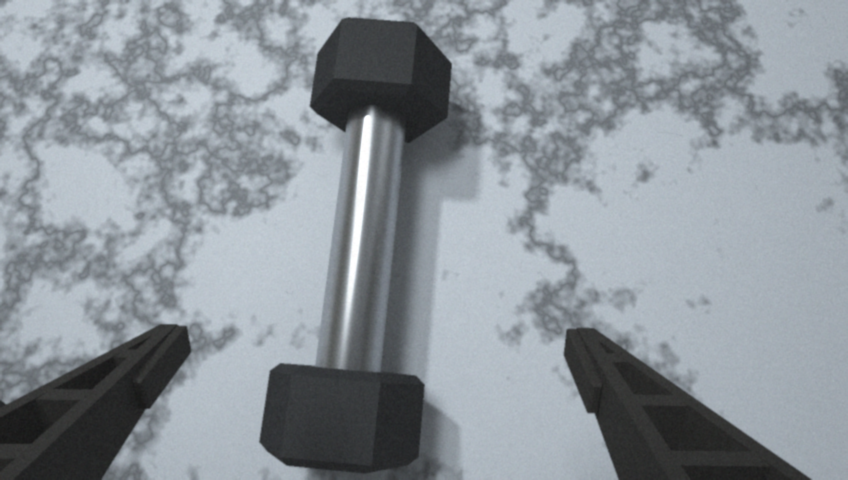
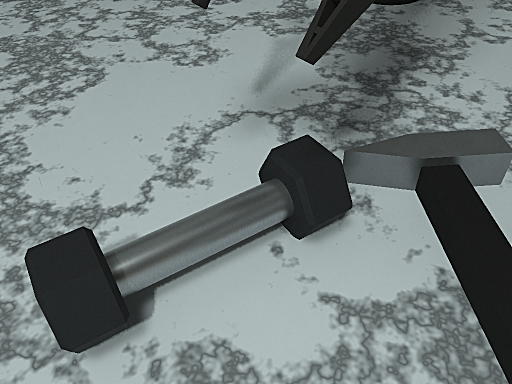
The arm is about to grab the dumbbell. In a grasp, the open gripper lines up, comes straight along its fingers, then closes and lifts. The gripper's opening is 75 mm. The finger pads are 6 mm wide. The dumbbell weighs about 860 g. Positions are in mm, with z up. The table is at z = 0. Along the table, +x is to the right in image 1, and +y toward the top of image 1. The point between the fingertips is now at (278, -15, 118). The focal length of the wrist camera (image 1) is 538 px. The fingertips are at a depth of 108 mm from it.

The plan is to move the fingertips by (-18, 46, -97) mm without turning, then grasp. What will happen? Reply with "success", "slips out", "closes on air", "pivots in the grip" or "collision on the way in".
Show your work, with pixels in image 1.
Open fingertips: (261, 233) and (450, 235)
Their height above the table: 21 mm
Way in: clear.
The fingers overlap it by 21 mm from their tips.
Width at the pads: 24 mm
Once gripped, the pads press on it about 5° from head-on.
Weight: about 860 g
Center of mass: (363, 237)
The pads can hold that.
Answer: success
